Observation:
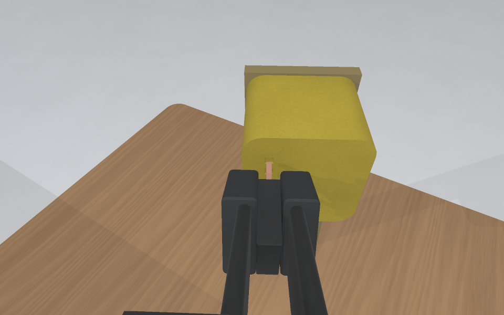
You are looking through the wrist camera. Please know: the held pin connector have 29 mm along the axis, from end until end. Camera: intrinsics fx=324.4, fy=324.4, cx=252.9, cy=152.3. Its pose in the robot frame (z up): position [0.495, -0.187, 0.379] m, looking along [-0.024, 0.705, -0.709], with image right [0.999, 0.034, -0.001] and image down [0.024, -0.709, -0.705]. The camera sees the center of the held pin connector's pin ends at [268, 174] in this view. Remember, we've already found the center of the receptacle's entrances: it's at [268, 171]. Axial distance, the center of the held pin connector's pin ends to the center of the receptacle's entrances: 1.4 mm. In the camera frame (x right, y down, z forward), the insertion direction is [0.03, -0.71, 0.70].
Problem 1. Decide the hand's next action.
It's lined up and straight, so guide it straight in.
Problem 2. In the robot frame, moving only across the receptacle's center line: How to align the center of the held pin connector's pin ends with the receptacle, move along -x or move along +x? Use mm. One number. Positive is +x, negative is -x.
0.1
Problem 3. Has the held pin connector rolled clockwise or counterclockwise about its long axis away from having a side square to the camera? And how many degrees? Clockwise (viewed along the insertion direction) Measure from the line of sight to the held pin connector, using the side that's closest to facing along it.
2° clockwise
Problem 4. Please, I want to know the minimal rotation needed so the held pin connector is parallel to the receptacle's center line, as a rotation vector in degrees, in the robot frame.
[0, 0, 0]
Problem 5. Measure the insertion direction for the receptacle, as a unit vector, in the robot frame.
[0.00, 1.00, 0.00]
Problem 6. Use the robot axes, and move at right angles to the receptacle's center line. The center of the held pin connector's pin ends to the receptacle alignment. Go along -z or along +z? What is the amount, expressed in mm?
0.0 mm
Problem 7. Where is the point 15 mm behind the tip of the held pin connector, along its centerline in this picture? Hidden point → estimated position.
[268, 214]
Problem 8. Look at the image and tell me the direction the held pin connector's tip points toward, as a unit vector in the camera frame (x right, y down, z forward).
[0.03, -0.71, 0.71]
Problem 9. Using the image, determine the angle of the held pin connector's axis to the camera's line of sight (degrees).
49
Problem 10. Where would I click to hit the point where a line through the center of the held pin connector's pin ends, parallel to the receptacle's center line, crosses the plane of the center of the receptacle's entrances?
[268, 171]
